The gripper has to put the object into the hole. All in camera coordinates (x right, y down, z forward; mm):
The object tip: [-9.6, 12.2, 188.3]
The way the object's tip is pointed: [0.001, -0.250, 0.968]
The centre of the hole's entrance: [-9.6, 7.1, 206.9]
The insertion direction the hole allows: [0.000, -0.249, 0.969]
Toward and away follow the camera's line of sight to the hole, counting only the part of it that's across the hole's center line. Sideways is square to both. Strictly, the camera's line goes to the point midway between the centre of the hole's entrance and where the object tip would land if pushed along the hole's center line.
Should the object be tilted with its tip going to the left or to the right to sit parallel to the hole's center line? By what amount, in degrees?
0 degrees

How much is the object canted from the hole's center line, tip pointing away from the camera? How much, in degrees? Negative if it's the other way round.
0

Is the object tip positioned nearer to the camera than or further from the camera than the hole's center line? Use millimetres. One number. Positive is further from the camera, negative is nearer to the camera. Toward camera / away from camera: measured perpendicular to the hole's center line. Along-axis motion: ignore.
+0.3
